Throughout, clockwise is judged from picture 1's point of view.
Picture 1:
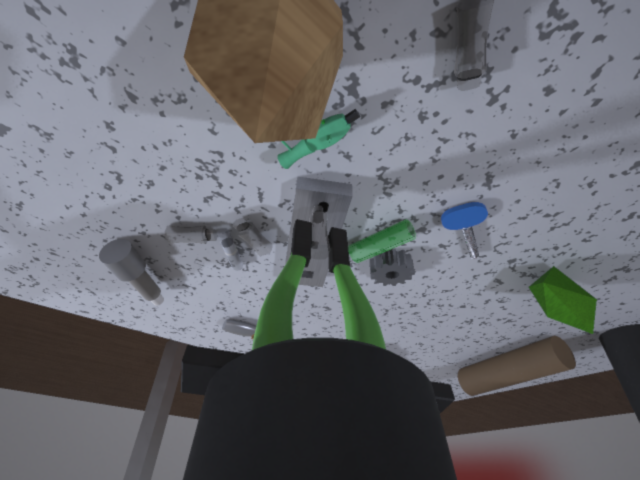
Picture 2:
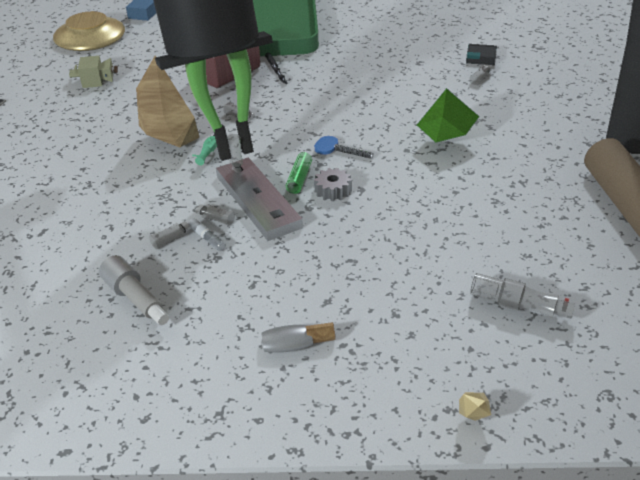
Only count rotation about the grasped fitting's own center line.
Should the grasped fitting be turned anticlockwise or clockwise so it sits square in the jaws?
Clockwise
